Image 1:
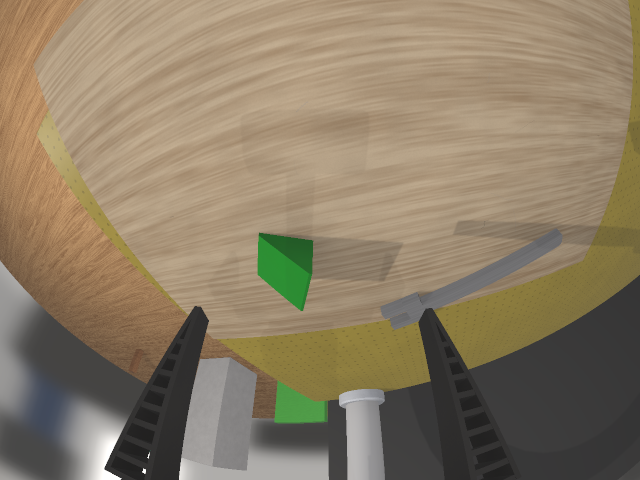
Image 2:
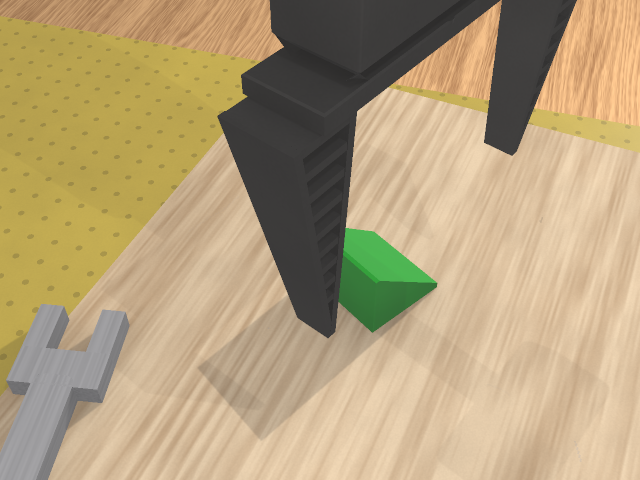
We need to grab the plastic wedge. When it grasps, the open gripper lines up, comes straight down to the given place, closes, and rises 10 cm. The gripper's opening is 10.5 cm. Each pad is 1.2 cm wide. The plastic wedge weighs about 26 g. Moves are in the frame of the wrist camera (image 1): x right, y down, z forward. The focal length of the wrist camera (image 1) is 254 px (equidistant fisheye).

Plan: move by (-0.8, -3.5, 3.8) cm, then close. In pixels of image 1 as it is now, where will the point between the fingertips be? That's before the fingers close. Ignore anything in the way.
(300, 242)

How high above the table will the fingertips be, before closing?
2.4 cm

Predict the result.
The fingers miss it, and close on air.

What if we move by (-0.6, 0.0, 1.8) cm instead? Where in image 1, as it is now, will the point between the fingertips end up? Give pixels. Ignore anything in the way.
(301, 309)

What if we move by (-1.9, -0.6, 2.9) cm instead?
(280, 293)

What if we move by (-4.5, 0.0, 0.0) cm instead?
(218, 315)

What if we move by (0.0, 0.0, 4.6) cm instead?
(314, 297)

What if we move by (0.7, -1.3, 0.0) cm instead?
(327, 291)

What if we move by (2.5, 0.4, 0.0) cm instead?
(367, 327)

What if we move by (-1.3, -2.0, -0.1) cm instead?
(282, 275)
